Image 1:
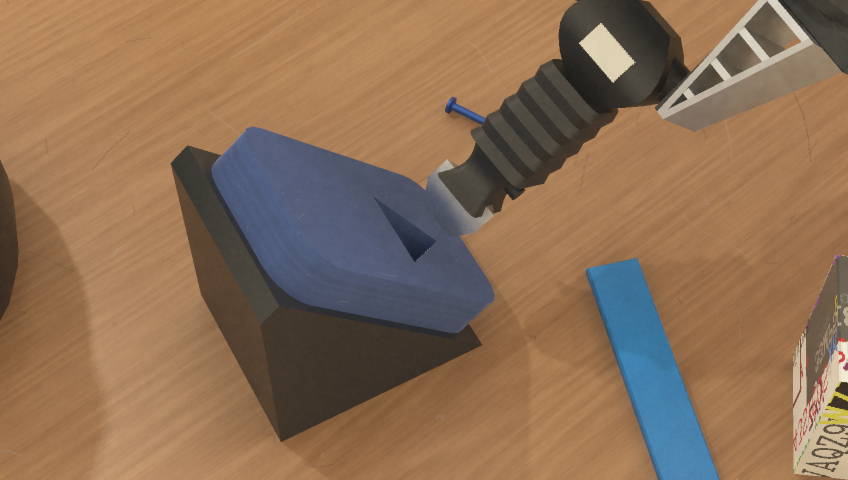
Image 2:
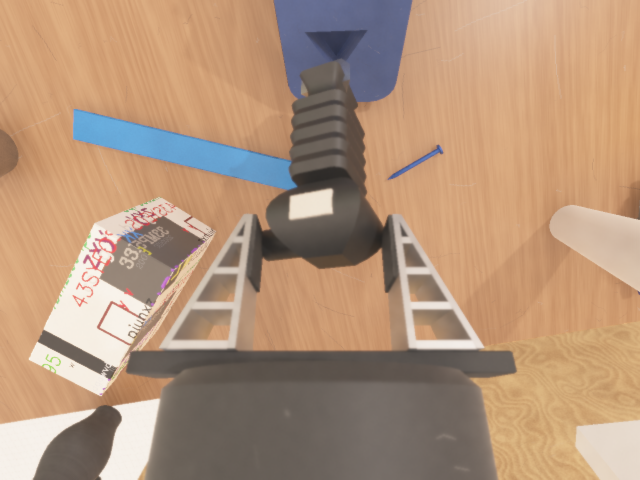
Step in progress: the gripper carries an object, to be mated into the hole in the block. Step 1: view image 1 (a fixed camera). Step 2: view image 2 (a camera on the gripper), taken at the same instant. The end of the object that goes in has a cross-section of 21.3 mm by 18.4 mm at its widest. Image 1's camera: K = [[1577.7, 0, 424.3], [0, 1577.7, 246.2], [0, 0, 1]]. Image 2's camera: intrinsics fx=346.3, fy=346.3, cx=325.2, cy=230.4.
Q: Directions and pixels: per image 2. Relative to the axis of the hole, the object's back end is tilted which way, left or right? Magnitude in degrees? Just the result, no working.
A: 1° left
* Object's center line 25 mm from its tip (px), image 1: [500, 164]
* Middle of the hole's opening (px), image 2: [336, 47]
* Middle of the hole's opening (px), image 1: [408, 233]

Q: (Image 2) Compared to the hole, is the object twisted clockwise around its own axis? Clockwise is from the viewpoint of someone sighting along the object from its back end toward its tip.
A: No

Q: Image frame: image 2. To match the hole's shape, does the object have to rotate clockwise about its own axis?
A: Yes
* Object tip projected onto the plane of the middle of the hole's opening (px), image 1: [417, 241]

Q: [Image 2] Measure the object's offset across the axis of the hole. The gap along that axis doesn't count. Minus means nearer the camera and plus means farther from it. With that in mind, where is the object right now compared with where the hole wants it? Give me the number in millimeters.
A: +2.8 mm
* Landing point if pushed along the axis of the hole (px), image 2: [330, 52]
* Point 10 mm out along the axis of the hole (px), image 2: [336, 64]
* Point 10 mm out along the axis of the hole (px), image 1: [431, 211]

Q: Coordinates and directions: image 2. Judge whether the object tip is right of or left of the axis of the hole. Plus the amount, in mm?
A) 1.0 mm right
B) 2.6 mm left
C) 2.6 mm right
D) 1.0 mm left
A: B

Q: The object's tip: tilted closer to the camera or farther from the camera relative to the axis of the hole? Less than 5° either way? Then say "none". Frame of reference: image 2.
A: none
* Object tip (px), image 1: [440, 219]
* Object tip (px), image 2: [330, 69]
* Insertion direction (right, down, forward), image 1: [-0.68, 0.65, 0.34]
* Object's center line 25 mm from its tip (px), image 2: [330, 116]
